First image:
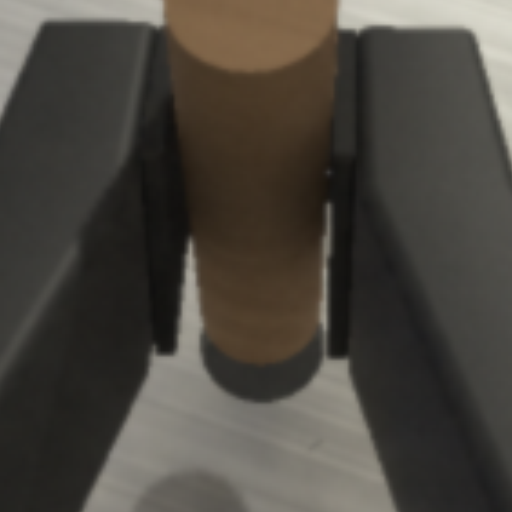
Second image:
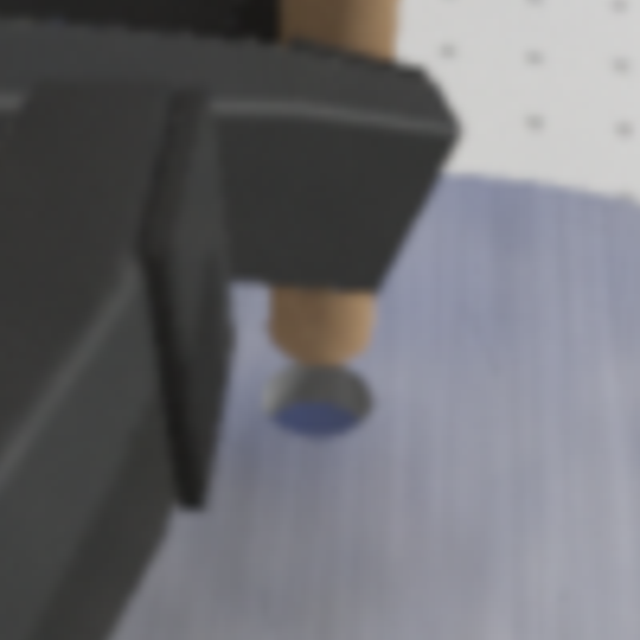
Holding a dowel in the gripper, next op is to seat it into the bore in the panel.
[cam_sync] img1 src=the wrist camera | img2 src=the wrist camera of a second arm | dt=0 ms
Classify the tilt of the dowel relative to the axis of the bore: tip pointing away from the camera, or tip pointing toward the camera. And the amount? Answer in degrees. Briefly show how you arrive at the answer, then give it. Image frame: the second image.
If it were straight, the dowel would be seen about 48° from end-on
It's seen about 48° from end-on
Its tail end leans 48 - 48 = 0°
=> 0°

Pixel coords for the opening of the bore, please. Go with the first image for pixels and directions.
(262, 342)

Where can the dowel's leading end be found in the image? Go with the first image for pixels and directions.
(260, 306)

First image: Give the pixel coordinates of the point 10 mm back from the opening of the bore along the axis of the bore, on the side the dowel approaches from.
(261, 302)

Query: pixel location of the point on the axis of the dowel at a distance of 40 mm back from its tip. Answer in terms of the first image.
(253, 87)

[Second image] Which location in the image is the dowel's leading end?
(319, 330)

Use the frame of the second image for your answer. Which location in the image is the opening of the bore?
(317, 398)

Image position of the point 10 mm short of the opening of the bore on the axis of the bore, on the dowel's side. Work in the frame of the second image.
(322, 329)

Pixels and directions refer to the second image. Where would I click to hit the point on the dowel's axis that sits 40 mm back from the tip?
(340, 13)

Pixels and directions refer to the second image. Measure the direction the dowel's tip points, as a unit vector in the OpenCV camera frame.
[-0.11, 0.78, 0.61]

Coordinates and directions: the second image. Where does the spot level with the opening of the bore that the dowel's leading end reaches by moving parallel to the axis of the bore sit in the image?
(314, 398)

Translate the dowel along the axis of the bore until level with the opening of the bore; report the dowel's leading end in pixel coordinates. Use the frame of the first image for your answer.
(262, 345)
